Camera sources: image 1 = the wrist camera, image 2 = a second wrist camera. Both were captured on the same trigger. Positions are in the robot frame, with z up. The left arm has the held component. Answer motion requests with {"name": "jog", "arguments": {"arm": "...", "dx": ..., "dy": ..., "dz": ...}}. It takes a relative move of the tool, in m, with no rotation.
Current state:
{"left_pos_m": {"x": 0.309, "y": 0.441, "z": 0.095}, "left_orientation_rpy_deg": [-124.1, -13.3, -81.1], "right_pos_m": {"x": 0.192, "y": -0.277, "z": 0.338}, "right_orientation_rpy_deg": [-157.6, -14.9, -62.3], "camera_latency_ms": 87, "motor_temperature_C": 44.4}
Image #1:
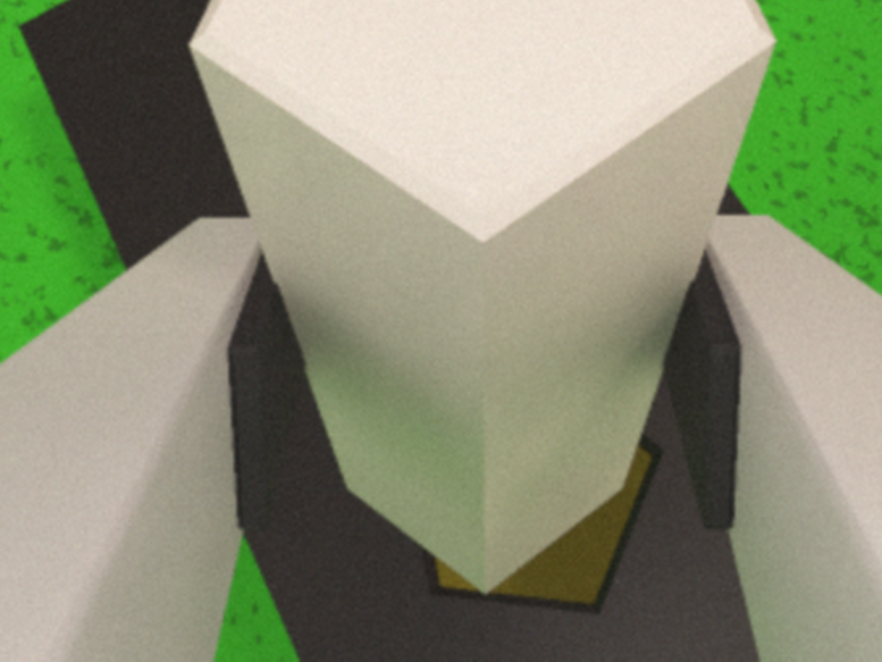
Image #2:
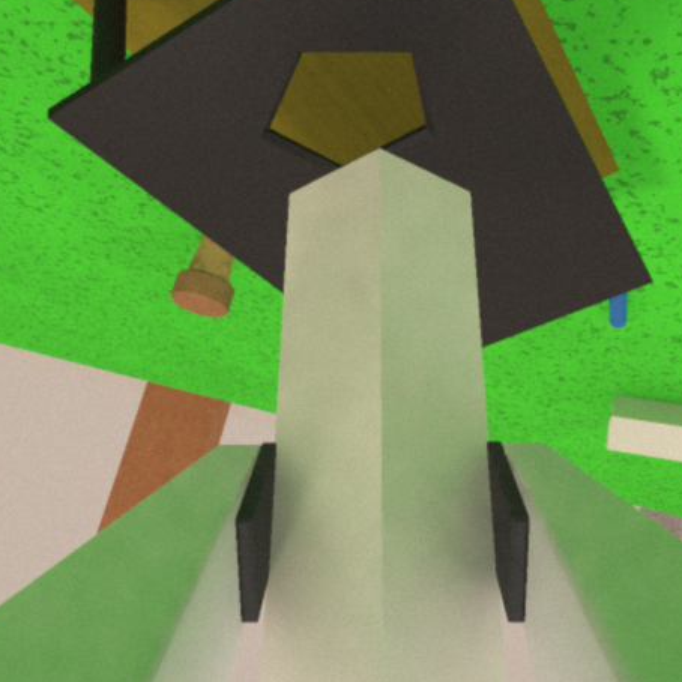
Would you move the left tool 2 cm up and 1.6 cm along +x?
{"name": "jog", "arguments": {"arm": "left", "dx": 0.016, "dy": 0.000, "dz": 0.020}}
